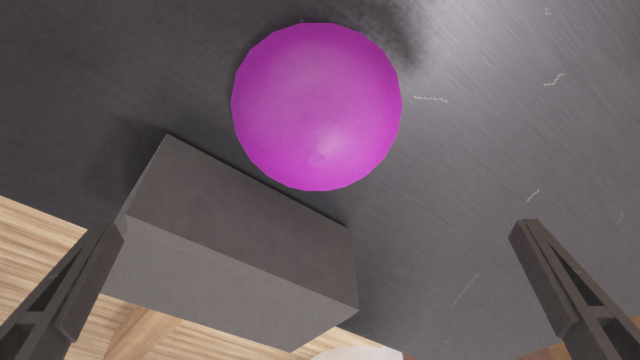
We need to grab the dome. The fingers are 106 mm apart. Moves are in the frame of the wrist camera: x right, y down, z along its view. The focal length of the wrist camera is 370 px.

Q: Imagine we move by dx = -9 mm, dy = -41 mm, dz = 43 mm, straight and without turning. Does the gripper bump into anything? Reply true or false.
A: false

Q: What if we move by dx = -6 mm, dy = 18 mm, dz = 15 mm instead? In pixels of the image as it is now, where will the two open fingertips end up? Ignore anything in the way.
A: (126, 281) and (466, 278)

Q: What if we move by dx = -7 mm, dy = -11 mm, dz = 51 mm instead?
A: (172, 187) and (430, 185)
